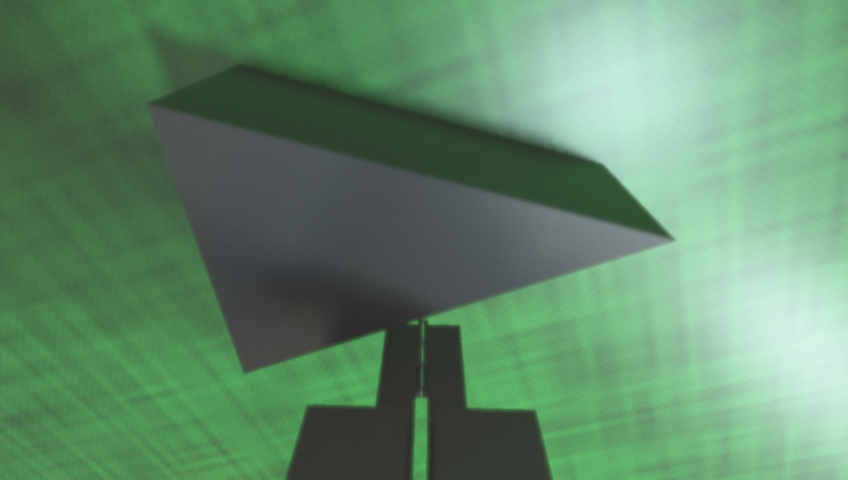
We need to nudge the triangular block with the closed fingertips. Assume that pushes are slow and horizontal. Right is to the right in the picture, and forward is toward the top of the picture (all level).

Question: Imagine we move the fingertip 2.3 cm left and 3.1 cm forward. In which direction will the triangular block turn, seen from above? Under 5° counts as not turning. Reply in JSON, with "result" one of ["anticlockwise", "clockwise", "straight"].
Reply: {"result": "clockwise"}

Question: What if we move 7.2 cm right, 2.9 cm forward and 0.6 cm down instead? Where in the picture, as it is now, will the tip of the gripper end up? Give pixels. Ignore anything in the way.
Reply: (756, 220)

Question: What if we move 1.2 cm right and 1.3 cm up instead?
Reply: (479, 378)

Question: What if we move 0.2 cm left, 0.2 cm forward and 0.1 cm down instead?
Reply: (414, 326)

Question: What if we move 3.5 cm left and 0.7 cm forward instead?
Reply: (273, 312)
